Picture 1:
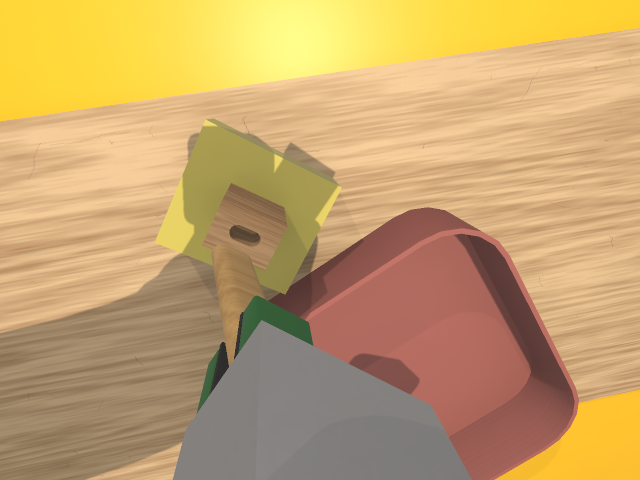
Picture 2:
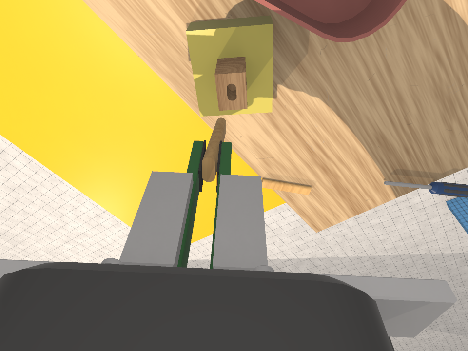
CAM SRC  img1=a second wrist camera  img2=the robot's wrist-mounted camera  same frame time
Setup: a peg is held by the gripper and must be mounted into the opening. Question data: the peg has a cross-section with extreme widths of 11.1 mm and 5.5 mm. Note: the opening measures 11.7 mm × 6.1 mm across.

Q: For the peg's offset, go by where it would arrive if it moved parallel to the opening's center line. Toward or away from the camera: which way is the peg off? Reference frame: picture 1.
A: Toward the camera

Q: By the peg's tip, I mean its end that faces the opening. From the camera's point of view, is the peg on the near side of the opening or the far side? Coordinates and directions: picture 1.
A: The near side.

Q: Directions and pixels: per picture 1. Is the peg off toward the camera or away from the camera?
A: toward the camera

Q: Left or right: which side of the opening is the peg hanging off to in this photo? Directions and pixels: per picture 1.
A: left

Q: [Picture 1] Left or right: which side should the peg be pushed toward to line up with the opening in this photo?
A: right

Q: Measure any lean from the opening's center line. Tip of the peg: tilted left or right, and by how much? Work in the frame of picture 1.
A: Left by 12°

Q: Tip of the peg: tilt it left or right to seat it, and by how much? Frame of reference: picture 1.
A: Right by 12°

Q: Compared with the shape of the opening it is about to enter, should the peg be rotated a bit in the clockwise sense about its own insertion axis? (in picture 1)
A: No

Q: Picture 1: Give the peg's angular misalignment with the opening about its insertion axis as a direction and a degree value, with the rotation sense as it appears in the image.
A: clockwise 7 deg

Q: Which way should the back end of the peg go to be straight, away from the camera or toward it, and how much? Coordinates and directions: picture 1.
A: Toward the camera, 2 degrees.
